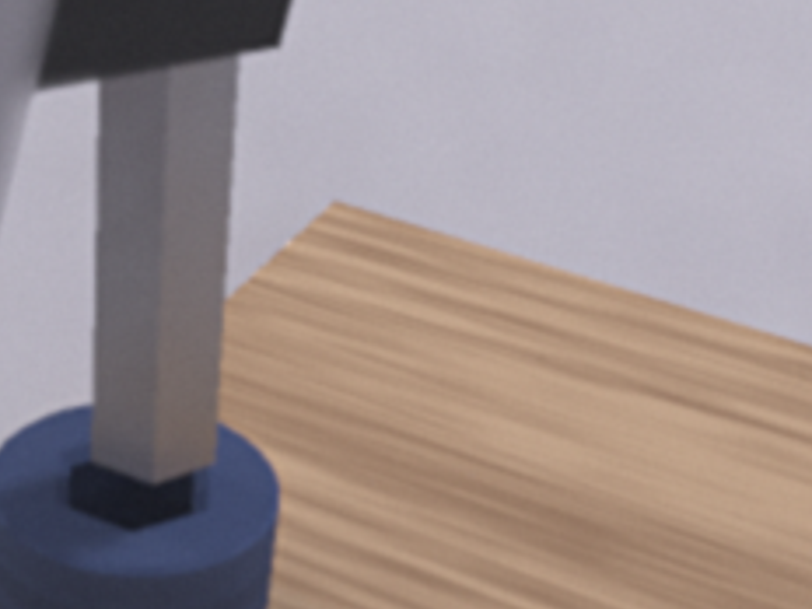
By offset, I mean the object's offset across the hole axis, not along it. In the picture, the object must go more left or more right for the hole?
More left
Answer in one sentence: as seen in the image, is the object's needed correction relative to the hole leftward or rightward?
Its needed correction is leftward.
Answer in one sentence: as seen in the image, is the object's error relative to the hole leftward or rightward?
Its error is rightward.
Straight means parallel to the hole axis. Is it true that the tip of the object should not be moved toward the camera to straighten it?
No
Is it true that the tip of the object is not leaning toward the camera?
Yes
